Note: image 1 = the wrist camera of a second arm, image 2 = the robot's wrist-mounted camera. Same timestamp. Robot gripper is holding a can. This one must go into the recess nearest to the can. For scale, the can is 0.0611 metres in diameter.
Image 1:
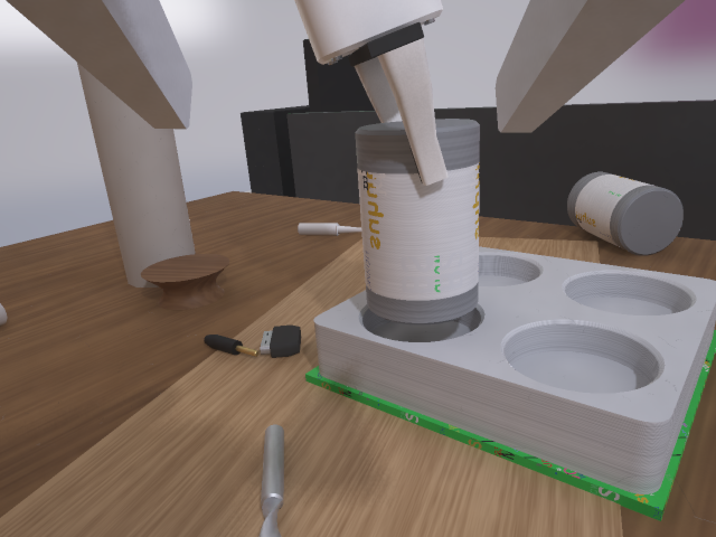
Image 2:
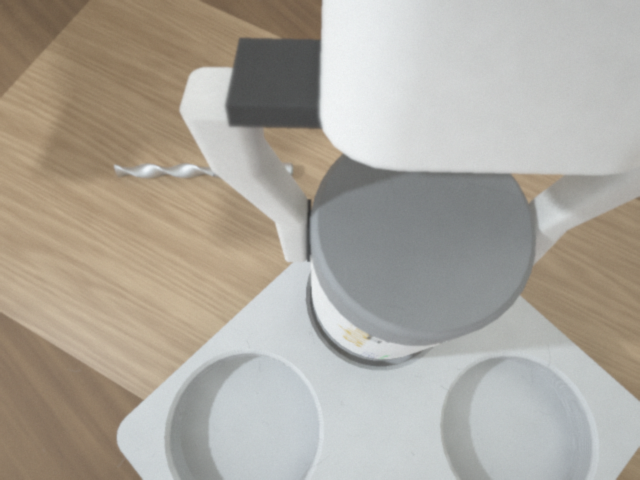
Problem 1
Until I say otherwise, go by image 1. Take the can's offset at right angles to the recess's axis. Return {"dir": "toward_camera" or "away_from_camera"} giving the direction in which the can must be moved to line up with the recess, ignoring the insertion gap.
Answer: {"dir": "away_from_camera"}
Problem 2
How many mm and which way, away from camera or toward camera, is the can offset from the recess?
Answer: 1.3 mm toward the camera.
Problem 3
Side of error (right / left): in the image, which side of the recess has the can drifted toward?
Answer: Right
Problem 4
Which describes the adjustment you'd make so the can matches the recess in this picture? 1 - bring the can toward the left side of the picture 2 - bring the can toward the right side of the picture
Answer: 1
